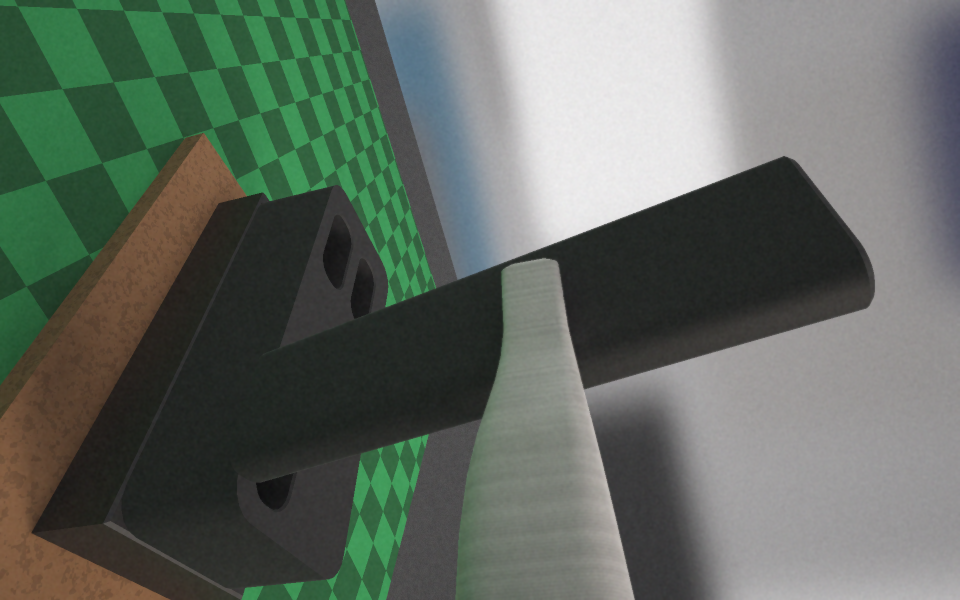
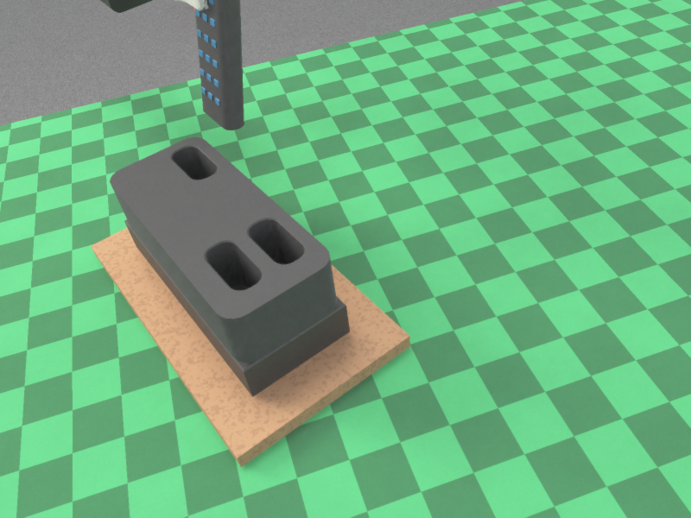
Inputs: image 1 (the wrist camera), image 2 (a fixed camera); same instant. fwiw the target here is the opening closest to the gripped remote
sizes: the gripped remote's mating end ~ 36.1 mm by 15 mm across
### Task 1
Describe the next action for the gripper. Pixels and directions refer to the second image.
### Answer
Tilt the gripped remote's tail end 11° left and 3° to the near side, pivoting on its leading end. Shift the gripped remote 26 mm left and 20 mm to the near side. Then slide it straight in.

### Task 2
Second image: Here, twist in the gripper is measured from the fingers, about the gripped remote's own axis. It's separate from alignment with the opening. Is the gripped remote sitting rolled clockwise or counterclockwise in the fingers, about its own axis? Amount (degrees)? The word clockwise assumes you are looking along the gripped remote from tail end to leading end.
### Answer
0°
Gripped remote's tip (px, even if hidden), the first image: (261, 414)
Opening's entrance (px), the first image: (285, 445)
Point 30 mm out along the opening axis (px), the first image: (373, 432)
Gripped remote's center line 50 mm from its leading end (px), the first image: (426, 359)
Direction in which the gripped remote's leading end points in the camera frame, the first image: [-0.89, 0.32, 0.31]
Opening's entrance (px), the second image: (194, 161)
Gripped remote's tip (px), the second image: (223, 118)
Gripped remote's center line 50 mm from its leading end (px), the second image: (219, 41)
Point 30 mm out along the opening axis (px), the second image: (180, 121)
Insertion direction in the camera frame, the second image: [0.09, 0.69, 0.72]
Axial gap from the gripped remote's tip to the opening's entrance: 13 mm
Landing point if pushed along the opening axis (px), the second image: (228, 135)
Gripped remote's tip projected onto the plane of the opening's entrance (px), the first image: (217, 421)
